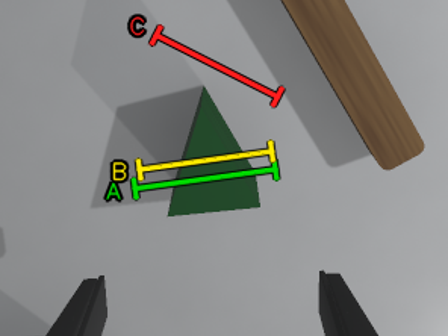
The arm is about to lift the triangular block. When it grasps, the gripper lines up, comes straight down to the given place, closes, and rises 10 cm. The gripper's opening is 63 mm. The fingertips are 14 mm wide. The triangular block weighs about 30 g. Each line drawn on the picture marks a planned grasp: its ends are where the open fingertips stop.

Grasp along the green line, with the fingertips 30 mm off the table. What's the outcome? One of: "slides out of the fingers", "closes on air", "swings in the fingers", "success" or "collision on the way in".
success
